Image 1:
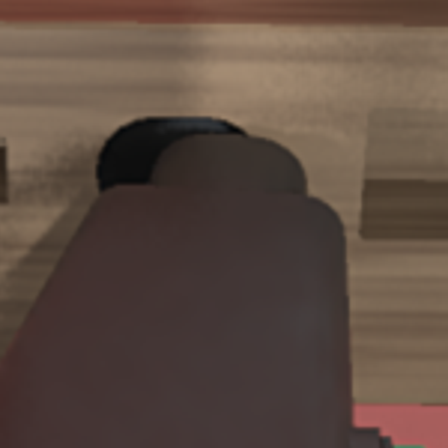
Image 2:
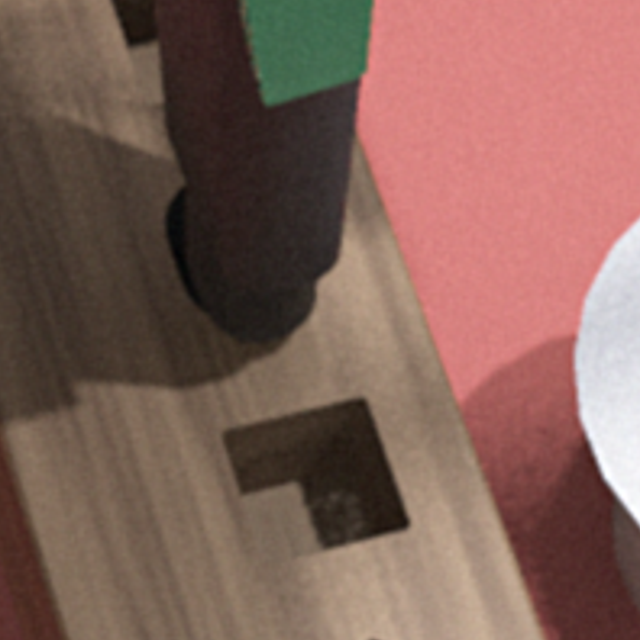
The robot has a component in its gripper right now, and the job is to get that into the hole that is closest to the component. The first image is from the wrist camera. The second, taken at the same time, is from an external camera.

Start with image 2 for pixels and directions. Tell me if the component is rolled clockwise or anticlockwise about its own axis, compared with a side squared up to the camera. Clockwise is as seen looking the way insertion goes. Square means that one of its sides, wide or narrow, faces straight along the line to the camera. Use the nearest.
anticlockwise
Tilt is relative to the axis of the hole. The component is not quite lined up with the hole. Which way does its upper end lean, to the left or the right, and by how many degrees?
To the left, 3°
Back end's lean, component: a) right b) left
b
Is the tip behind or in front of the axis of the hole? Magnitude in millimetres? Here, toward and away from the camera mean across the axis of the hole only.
in front, 5.4 mm
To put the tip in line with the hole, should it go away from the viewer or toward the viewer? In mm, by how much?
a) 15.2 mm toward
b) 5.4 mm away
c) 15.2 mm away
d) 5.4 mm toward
b
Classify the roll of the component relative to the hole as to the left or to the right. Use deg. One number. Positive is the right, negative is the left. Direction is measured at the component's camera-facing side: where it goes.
1
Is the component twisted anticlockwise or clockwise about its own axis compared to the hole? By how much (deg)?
anticlockwise, 1°
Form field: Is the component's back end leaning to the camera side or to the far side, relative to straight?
The back end leans 7° to the far side.
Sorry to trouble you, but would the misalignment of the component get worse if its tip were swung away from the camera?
No
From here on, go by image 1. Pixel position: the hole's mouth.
[179, 173]
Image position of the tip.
[231, 179]
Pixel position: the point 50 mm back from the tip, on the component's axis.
[176, 397]
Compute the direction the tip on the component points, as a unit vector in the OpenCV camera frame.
[0.14, -0.49, 0.86]
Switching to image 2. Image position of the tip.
[251, 285]
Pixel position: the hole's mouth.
[234, 246]
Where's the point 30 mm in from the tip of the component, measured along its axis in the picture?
[253, 113]
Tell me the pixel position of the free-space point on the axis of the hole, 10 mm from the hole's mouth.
[239, 201]
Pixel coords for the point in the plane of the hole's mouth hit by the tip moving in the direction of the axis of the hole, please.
[250, 292]
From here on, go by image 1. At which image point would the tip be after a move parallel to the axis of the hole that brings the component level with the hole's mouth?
[230, 173]
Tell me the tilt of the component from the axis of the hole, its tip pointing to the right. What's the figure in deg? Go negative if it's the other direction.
8
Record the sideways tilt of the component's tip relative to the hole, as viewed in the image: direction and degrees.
Right, 8°
